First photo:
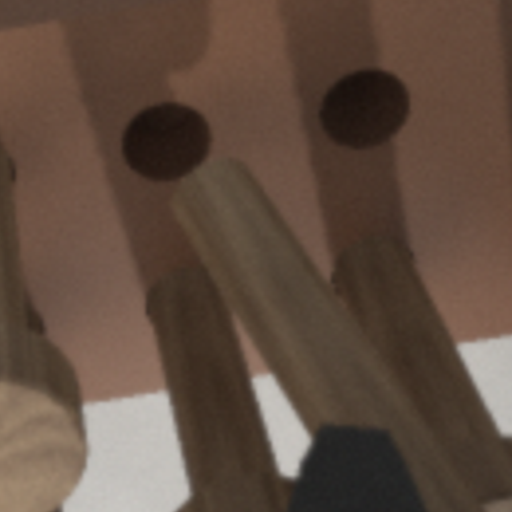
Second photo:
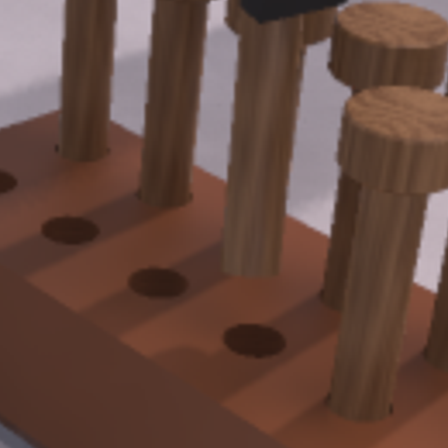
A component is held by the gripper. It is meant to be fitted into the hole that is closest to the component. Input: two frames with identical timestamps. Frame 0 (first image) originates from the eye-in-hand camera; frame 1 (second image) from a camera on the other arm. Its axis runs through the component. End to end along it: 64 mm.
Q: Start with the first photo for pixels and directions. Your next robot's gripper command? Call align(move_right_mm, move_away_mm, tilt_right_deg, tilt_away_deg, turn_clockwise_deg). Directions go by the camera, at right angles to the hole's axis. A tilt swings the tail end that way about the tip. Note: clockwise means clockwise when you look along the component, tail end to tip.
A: align(-3.4, -1.3, -11, -15, 0)

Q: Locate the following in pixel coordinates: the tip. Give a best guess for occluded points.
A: (212, 192)

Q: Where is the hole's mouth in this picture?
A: (166, 142)

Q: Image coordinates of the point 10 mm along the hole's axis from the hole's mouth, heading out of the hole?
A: (179, 185)

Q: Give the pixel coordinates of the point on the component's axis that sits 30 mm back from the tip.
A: (336, 383)

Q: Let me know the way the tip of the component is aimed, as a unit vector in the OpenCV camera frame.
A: [-0.31, -0.61, 0.73]

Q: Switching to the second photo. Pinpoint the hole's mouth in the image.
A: (254, 340)

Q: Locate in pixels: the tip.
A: (249, 271)

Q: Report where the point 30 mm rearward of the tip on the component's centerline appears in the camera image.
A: (265, 89)

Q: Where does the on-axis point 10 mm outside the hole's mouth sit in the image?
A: (260, 289)

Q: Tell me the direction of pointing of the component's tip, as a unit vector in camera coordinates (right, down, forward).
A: [-0.06, 0.95, 0.32]

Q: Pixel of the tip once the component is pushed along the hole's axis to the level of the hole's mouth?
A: (242, 330)

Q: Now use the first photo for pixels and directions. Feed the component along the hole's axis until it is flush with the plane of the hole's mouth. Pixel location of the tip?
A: (196, 143)
